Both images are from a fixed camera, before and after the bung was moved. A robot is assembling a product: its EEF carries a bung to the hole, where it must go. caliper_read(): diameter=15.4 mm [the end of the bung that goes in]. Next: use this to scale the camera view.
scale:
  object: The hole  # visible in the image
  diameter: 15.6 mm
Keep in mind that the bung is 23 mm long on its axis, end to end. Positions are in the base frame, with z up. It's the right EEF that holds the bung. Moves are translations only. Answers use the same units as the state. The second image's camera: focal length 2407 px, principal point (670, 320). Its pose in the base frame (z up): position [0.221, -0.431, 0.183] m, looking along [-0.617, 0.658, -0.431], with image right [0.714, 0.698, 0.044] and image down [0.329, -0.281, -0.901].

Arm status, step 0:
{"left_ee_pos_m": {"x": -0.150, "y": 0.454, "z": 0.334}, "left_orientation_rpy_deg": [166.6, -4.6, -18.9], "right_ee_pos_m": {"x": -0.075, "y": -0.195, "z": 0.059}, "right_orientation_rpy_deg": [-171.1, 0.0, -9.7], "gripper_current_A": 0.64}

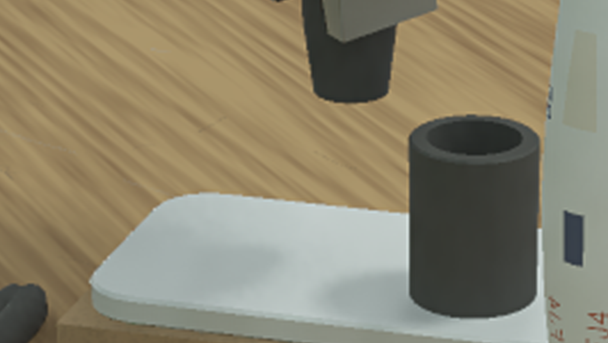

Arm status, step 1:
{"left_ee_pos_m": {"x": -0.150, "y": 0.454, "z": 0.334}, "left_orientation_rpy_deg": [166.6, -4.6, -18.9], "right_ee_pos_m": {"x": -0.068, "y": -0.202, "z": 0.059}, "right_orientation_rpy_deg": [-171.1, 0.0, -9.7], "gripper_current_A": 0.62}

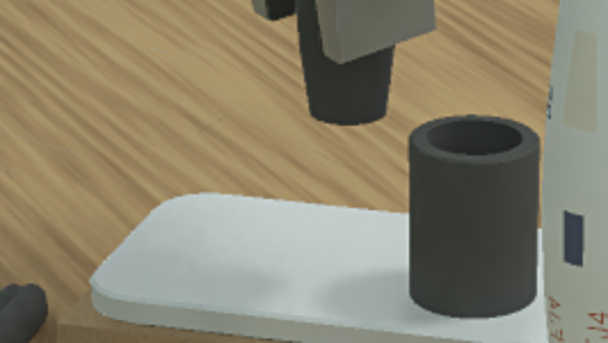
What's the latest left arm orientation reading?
[166.6, -4.6, -18.9]

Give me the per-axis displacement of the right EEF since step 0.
{"x": 0.007, "y": -0.007, "z": 0.000}

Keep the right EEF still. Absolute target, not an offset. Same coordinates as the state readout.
{"x": -0.068, "y": -0.202, "z": 0.059}

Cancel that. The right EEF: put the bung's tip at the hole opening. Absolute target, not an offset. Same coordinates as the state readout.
{"x": -0.051, "y": -0.190, "z": 0.057}
